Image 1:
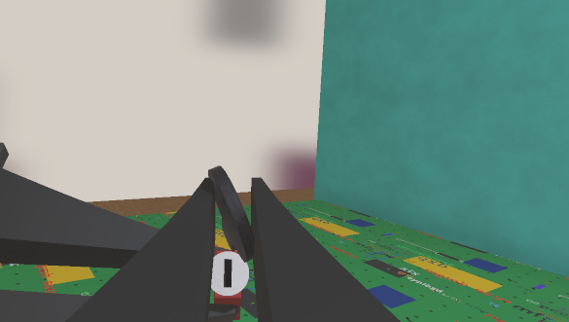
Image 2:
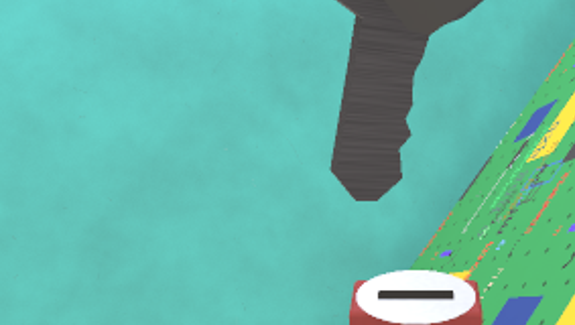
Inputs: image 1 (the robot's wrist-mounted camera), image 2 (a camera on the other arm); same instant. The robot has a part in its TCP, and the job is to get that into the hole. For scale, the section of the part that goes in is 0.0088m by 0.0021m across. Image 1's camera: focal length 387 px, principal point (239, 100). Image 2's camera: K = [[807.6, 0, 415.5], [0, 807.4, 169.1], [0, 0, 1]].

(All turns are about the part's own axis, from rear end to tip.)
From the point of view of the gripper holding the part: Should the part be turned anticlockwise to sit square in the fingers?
No
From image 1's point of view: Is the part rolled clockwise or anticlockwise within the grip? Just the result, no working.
Anticlockwise
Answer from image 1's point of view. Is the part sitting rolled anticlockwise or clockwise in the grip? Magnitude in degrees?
24.3° anticlockwise
